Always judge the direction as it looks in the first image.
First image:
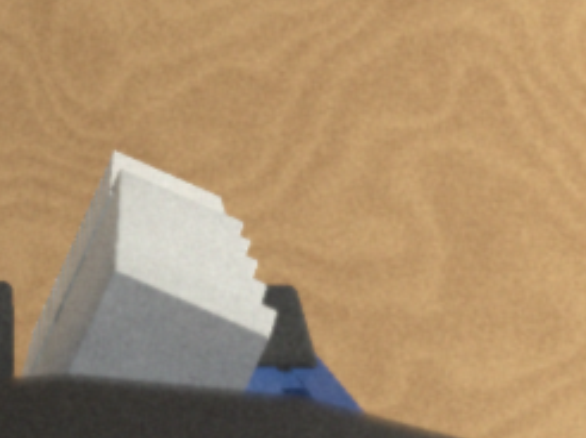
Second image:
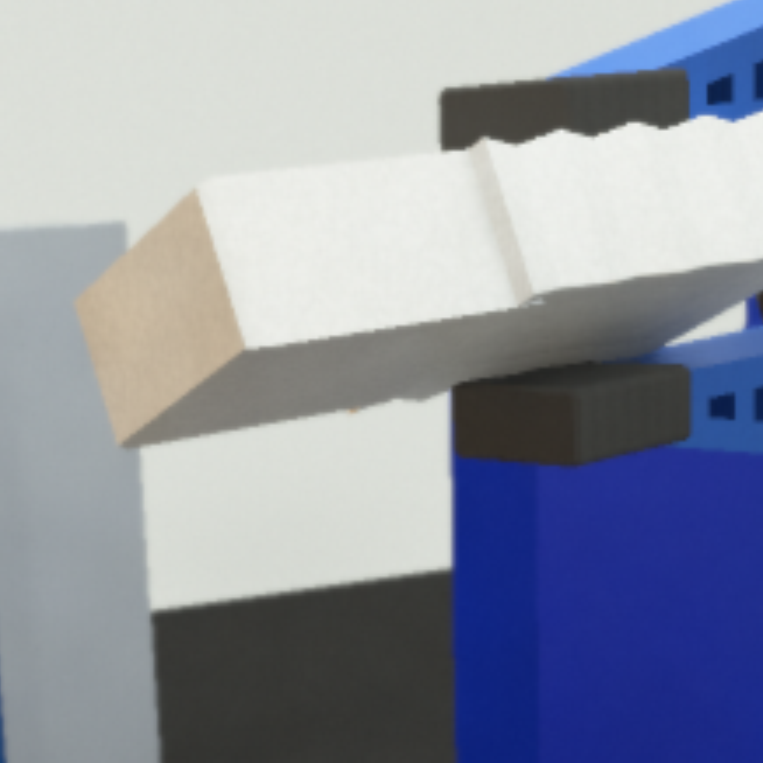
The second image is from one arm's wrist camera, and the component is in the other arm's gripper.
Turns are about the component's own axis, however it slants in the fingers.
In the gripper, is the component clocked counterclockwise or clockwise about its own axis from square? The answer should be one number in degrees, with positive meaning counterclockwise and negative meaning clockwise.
-23
